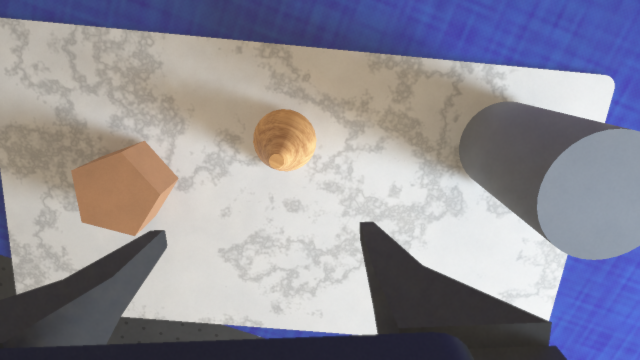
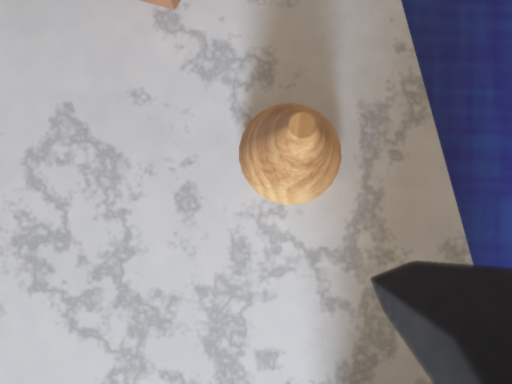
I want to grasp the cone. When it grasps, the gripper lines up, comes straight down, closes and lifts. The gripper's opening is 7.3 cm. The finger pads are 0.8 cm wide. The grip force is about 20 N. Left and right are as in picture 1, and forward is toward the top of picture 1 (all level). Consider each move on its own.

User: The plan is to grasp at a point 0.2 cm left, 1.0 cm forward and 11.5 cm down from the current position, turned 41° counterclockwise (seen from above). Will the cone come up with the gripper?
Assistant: Yes

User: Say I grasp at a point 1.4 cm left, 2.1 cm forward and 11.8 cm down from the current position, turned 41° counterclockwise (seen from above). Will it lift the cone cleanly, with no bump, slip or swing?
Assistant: No

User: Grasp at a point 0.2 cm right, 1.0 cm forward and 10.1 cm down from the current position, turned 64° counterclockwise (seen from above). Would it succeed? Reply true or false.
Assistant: true

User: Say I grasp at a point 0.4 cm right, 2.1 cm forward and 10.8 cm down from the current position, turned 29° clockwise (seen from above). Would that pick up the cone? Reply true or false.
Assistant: false

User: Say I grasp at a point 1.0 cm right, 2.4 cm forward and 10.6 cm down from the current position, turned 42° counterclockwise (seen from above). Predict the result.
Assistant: It's held firmly, and lifts cleanly.

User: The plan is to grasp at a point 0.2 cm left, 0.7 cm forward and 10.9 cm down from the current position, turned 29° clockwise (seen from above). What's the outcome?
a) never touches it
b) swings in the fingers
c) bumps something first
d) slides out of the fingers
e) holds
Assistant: e

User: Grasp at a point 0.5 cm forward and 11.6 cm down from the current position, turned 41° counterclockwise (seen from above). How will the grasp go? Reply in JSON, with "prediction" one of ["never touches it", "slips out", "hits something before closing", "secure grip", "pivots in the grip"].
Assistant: {"prediction": "secure grip"}

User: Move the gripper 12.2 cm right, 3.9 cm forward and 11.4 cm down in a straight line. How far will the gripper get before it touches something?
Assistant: About 9.9 cm

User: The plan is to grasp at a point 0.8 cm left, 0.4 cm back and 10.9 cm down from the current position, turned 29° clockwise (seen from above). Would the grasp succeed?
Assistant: No.

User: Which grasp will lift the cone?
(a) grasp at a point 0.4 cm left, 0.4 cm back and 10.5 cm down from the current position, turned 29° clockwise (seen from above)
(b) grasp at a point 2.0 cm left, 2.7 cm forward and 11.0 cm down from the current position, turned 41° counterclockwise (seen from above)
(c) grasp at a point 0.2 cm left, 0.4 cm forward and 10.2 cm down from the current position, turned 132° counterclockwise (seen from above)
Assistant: (c)

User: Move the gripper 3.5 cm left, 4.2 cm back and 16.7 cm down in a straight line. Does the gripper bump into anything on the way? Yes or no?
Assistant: Yes

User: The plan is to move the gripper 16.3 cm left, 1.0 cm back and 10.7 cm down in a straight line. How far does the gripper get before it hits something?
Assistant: About 18.6 cm
